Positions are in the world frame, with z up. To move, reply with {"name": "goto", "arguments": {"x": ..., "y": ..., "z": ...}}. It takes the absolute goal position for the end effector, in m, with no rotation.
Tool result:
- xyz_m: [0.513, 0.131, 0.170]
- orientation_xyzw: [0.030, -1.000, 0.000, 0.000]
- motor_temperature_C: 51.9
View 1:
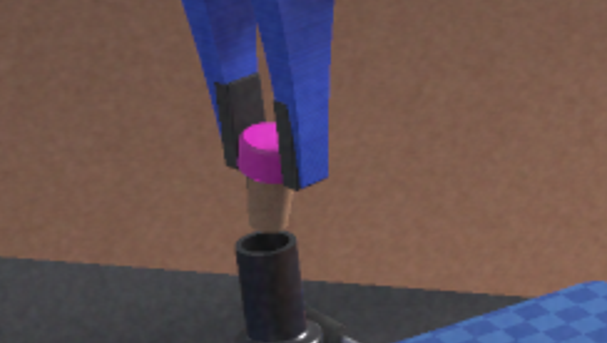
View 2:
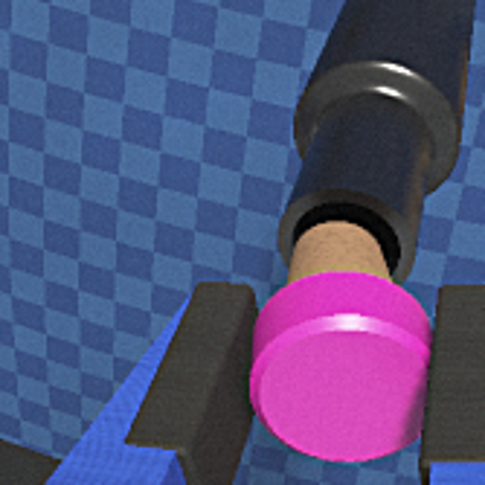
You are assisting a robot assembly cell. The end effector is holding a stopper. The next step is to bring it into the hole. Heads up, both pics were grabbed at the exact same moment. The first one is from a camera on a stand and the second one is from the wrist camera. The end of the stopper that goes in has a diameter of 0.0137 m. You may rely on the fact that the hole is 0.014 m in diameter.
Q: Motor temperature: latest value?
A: 51.9 C
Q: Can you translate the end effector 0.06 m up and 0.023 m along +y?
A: {"name": "goto", "arguments": {"x": 0.513, "y": 0.154, "z": 0.230}}
